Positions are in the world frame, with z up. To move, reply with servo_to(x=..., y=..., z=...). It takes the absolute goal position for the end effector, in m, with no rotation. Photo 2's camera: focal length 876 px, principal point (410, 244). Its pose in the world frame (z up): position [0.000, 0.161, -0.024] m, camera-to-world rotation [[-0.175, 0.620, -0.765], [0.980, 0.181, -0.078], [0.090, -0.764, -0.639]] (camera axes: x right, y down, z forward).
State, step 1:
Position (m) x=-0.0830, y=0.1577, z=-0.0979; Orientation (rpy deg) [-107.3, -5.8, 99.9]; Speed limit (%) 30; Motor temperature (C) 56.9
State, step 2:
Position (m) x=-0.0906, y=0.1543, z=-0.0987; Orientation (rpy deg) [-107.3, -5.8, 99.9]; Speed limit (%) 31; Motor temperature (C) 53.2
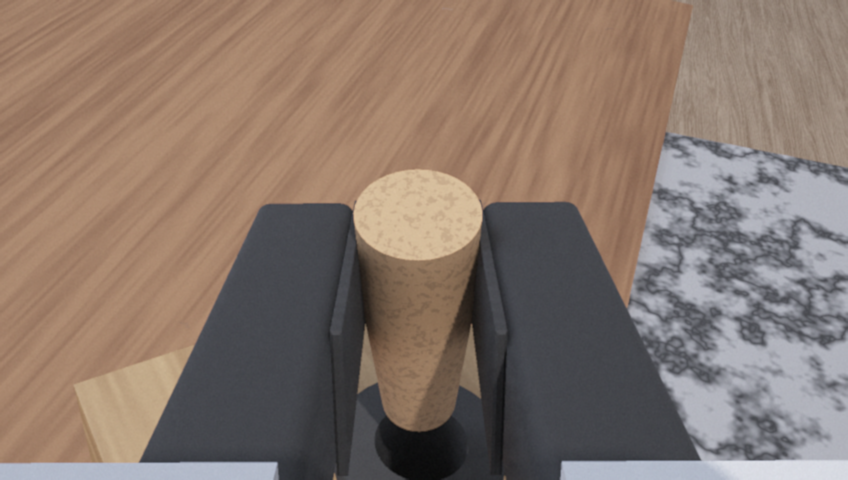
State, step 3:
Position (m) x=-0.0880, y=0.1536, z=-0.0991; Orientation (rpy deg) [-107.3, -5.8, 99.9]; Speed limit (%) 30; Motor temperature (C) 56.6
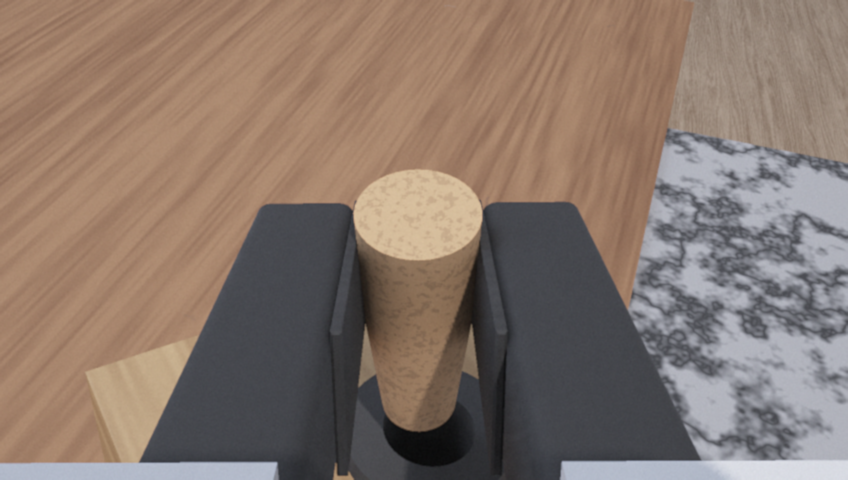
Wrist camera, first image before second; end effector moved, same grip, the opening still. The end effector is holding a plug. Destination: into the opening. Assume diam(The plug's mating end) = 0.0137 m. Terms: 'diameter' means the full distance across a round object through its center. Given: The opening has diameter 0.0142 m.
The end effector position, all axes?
x=-0.0880, y=0.1536, z=-0.0991
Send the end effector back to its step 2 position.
servo_to(x=-0.0906, y=0.1543, z=-0.0987)
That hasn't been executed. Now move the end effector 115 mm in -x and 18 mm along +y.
servo_to(x=-0.2030, y=0.1716, z=-0.0991)
